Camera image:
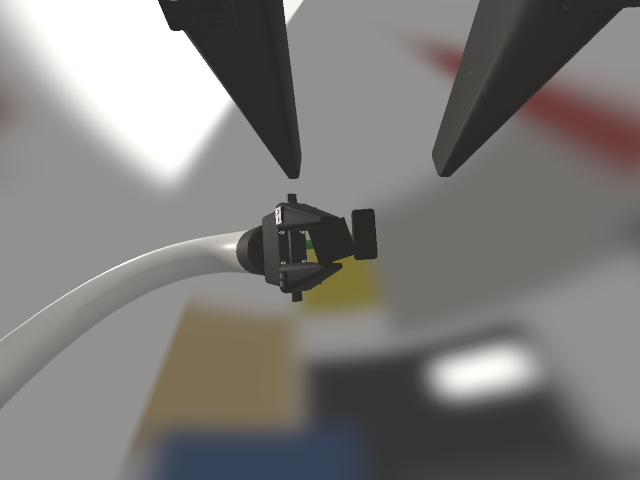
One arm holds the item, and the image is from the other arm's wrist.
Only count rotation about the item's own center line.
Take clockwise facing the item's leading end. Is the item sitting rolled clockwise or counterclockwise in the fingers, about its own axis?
Counterclockwise
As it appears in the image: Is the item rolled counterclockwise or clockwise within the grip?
Counterclockwise
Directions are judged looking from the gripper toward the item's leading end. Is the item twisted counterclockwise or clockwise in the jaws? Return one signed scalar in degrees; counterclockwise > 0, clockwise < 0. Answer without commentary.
-15
